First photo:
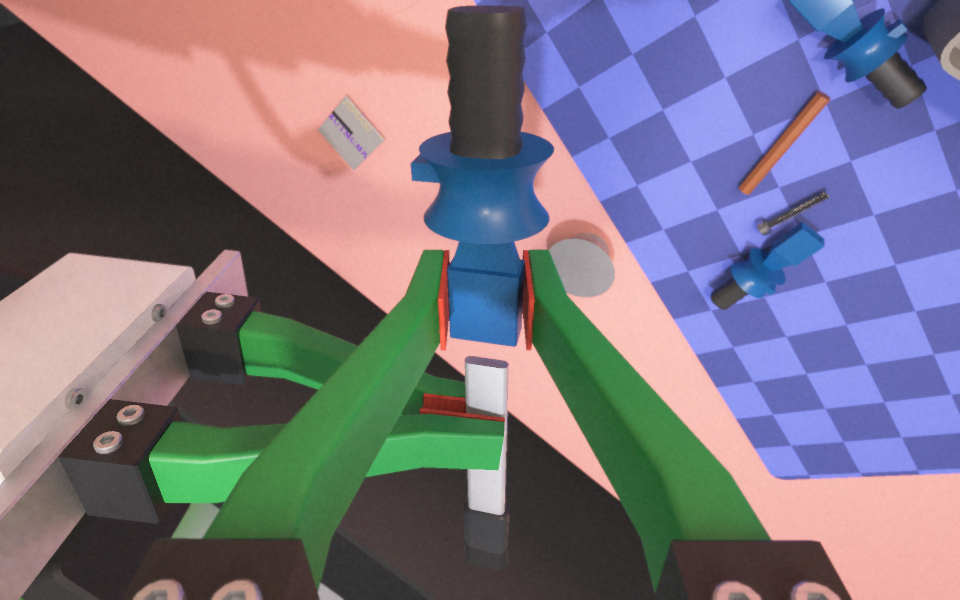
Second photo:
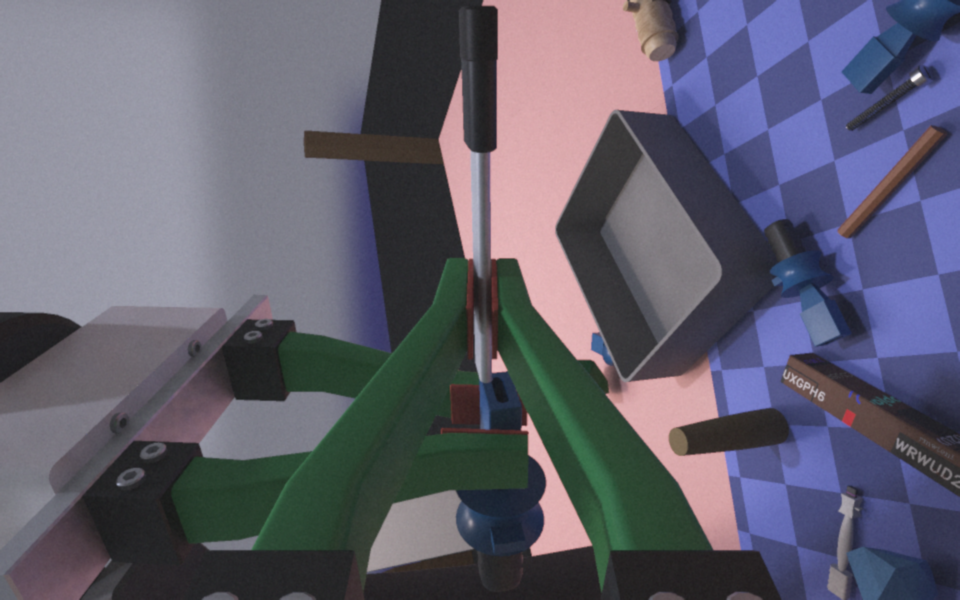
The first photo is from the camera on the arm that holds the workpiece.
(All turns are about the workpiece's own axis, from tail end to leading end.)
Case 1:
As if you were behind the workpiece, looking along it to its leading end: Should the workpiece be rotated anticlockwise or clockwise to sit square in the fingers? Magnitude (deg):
13° anticlockwise
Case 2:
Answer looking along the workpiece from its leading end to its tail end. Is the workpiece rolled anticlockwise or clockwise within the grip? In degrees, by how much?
13° anticlockwise
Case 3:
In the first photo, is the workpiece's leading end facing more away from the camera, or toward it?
Away
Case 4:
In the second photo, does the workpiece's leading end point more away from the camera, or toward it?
Toward
